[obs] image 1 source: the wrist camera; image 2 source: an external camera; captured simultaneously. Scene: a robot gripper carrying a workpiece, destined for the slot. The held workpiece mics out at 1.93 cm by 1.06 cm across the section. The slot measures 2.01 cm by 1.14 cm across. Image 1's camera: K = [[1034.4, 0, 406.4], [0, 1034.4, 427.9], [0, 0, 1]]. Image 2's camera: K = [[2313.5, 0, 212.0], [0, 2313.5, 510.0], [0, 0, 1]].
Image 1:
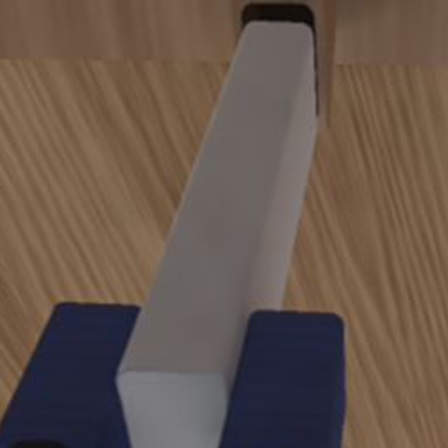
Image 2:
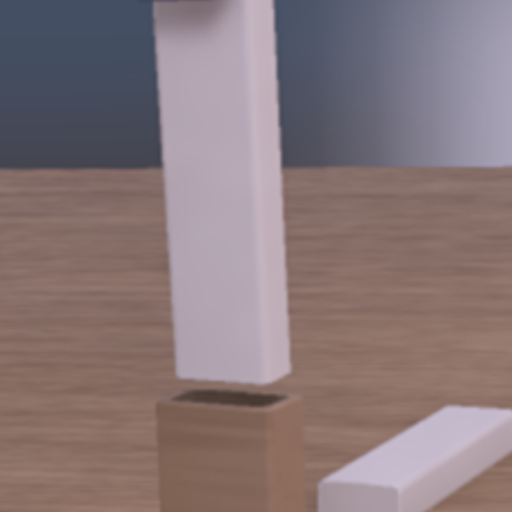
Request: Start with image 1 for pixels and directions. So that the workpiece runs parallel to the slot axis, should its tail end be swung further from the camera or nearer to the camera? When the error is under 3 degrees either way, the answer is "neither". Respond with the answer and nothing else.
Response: neither

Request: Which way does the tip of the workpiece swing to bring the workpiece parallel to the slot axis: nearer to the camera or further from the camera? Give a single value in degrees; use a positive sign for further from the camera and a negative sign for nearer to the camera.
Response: 1

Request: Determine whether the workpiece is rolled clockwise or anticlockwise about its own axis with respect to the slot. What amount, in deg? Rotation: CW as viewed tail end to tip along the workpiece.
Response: 0 degrees

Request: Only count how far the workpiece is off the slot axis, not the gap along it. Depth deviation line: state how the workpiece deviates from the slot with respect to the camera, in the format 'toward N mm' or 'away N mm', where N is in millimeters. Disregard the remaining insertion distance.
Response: away 1 mm
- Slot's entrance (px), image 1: (281, 66)
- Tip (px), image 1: (281, 82)
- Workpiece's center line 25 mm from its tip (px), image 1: (259, 161)
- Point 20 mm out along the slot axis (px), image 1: (271, 125)
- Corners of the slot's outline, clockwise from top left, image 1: (239, 2), (314, 3), (318, 125), (250, 124)
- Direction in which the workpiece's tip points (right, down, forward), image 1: [0.03, -0.69, 0.73]
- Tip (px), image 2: (233, 375)
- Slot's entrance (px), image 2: (229, 398)
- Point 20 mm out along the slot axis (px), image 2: (226, 288)
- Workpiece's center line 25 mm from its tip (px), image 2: (225, 238)
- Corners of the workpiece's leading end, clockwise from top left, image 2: (172, 378), (200, 365), (294, 371), (267, 386)
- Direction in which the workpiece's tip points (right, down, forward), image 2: [0.06, 0.95, 0.29]
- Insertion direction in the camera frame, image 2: [0.03, 0.97, 0.25]
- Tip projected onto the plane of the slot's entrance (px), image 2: (234, 397)
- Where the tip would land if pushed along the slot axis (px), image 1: (283, 71)

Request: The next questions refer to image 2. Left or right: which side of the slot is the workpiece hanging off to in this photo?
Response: right

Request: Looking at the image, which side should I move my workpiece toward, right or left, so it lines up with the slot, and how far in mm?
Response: Left, 1 mm
